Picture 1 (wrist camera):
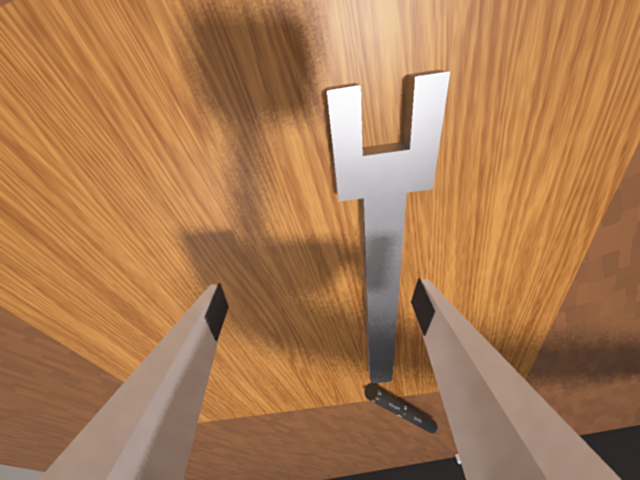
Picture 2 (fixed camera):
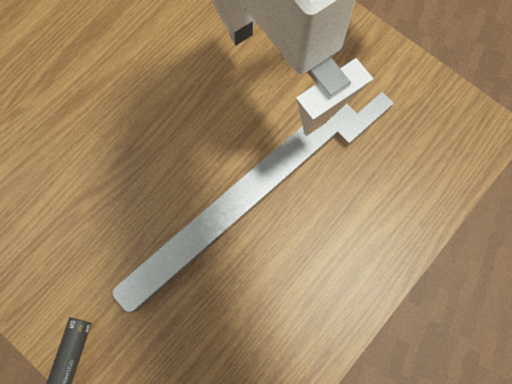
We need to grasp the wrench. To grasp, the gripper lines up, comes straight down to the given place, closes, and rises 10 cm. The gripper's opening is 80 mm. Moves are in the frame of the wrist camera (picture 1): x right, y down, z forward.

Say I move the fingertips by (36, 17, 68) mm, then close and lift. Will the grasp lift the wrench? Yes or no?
Yes

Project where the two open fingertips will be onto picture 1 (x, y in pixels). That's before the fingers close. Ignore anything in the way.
(314, 298) and (429, 295)

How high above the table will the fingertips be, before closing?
7 mm
